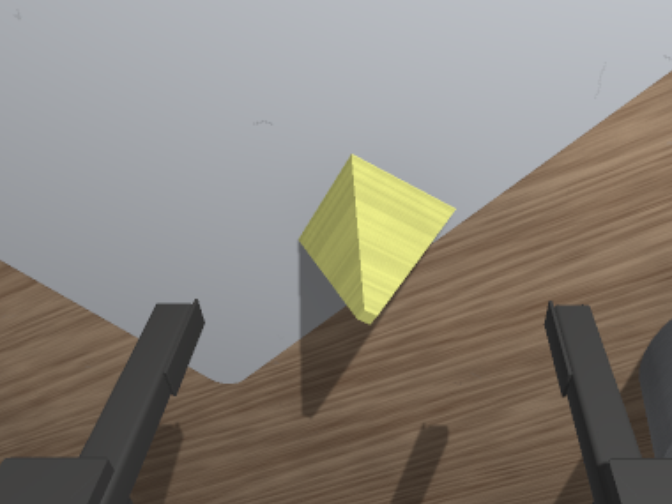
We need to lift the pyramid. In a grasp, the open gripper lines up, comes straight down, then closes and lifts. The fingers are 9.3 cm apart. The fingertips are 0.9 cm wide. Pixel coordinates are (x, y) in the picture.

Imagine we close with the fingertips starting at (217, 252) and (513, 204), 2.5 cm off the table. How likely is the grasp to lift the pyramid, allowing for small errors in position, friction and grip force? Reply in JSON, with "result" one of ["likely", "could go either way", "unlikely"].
{"result": "unlikely"}
